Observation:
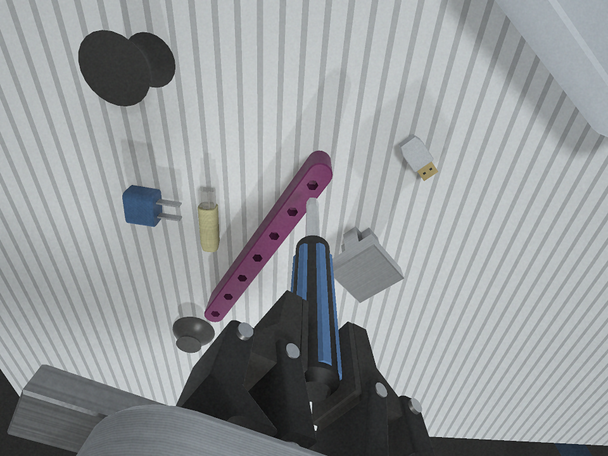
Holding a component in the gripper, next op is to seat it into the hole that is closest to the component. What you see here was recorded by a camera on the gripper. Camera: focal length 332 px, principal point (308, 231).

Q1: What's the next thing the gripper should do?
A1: It's lined up and straight, so push it straight in.

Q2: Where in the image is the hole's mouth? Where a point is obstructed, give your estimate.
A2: (312, 185)

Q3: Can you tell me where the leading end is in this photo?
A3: (312, 202)

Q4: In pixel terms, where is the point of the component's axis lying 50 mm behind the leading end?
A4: (312, 247)

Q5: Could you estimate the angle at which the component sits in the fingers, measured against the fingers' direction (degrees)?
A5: 0°

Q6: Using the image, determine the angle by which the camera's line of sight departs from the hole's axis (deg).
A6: 25°

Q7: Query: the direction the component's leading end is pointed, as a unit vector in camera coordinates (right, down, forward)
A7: [0.01, -0.54, 0.84]

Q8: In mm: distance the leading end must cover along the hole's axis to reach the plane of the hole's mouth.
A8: 25.3 mm

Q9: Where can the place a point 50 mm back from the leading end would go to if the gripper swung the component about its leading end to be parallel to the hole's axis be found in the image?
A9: (312, 247)

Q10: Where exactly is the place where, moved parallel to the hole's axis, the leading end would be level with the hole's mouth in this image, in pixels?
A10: (312, 185)

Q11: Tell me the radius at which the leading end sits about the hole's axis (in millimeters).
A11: 0.0 mm

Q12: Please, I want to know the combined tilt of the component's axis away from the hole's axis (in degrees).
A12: 0°
